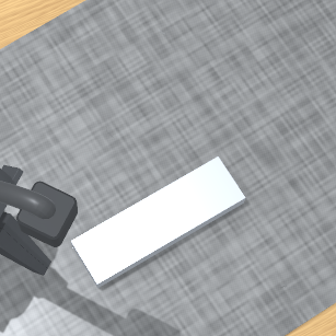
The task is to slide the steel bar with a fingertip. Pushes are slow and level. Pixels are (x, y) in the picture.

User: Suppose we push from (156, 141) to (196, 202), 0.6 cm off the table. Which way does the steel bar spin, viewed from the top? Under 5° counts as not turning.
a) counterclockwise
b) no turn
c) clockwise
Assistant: c
